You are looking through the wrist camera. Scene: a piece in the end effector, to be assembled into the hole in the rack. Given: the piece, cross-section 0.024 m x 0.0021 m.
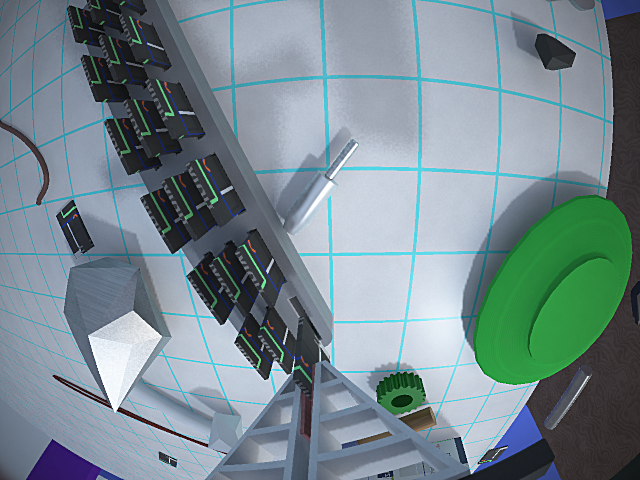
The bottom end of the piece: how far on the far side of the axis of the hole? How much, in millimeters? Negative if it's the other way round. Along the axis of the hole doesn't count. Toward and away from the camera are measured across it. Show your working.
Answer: Leading end at (315, 337), hole at (305, 320)
Gap along the axis ≈ 13.7 mm
Pushed straight in, it lands at (317, 317)
Its miss has a component of 4.3 px to the near side
Scale that way ≈ 1.77 px/mm
Offset = 4.3 / 1.77 = 2.4 mm
Final answer: -2.4
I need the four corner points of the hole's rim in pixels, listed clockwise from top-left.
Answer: (288, 299), (295, 297), (321, 338), (314, 340)
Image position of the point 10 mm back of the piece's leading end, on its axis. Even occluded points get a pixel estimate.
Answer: (314, 354)
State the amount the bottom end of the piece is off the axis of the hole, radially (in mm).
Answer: 5.8
